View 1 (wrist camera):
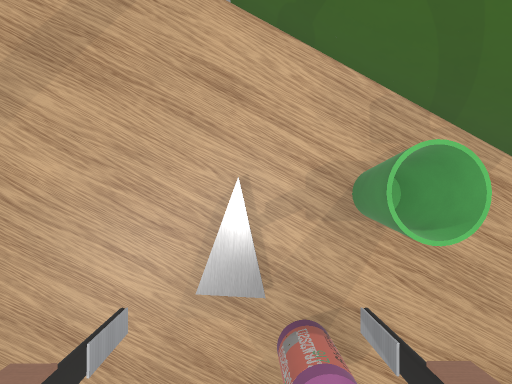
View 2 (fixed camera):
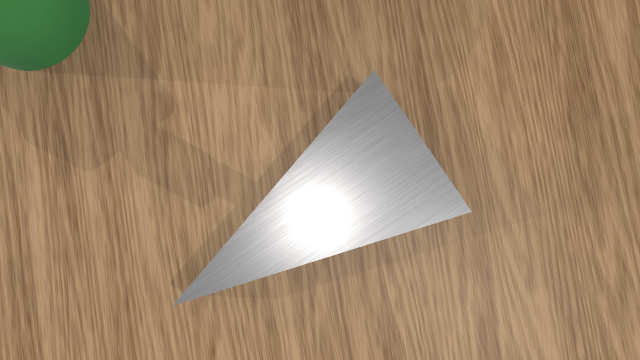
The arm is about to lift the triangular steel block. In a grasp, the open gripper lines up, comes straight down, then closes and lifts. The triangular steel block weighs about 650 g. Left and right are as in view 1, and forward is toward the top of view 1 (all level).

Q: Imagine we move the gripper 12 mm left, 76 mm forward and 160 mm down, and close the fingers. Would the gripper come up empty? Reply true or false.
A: true

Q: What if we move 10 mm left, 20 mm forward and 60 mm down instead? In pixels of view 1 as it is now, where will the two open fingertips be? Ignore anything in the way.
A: (148, 251) and (312, 251)

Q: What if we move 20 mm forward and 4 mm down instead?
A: (131, 272) and (357, 272)

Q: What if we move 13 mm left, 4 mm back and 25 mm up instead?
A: (68, 359) and (350, 357)

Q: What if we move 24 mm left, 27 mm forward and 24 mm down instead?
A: (98, 251) and (298, 252)

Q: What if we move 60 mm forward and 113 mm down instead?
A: (180, 189) and (310, 191)

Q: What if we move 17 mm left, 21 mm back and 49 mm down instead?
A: (129, 323) and (304, 323)

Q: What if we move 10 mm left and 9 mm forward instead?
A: (106, 300) and (339, 300)

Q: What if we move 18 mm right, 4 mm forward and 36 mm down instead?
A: (184, 288) and (369, 288)
